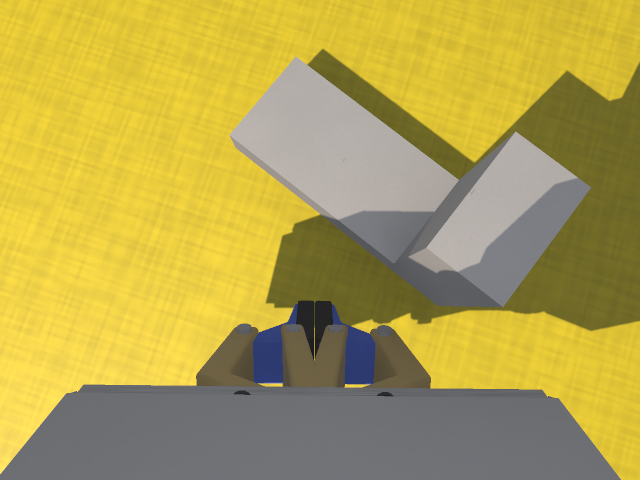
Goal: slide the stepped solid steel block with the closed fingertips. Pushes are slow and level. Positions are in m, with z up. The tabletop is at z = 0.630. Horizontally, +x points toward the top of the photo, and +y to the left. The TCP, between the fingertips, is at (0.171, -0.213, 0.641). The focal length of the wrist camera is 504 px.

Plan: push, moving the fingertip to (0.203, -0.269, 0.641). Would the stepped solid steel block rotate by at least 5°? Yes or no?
Yes
